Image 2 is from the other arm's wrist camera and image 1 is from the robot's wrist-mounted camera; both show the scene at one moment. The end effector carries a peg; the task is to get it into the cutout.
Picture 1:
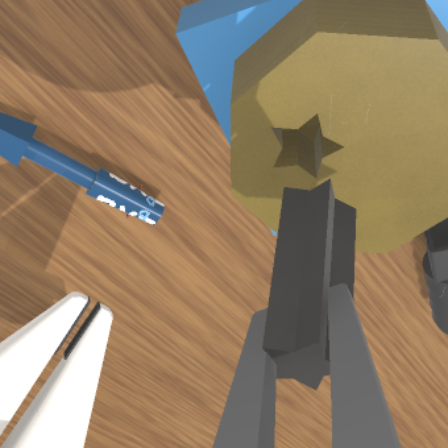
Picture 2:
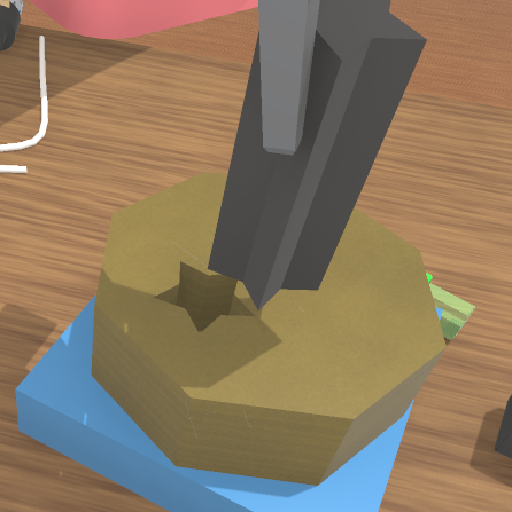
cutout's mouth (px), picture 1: (304, 147)
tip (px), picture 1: (316, 206)
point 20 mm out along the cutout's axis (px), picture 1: (306, 188)
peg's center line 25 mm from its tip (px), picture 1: (310, 269)
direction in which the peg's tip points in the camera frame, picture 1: [0.07, -0.79, 0.61]
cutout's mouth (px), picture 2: (205, 295)
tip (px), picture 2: (263, 266)
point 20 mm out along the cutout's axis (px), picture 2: (219, 228)
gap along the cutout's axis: 15 mm
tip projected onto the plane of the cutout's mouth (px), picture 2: (249, 314)
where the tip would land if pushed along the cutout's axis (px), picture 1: (314, 176)

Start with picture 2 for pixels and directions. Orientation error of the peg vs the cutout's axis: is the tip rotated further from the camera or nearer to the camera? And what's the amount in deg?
further, 7°

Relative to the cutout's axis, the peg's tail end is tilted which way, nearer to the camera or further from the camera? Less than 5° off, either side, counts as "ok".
nearer

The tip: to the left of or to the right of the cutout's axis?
right

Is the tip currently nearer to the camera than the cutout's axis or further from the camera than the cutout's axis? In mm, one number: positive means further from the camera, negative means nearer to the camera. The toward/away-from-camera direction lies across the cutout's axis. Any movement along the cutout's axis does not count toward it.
-3
